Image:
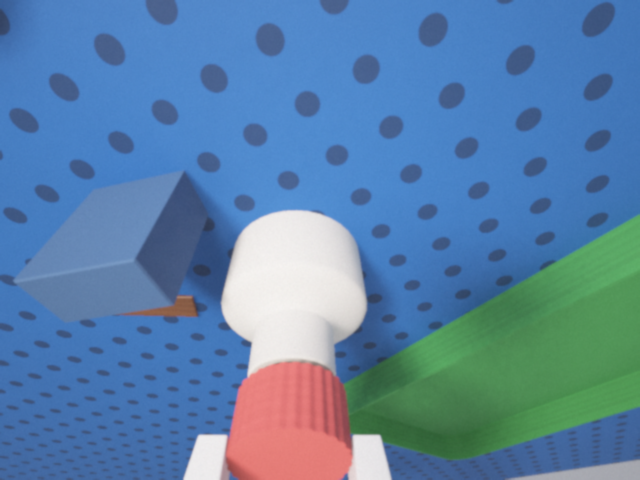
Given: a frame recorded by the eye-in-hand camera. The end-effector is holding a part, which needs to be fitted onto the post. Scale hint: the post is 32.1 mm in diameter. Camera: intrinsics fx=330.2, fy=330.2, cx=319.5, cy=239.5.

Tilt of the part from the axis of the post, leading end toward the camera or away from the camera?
away

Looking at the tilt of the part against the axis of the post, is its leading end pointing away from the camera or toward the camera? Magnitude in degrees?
away, 10°

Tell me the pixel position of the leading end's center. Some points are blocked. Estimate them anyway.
(292,397)

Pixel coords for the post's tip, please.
(292,379)

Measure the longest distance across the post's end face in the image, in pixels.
85 px

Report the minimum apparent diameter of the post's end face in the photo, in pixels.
39 px

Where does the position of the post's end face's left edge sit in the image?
(249,379)

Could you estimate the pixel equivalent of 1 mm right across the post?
2.7

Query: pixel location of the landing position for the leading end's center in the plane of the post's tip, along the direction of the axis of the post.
(293,380)
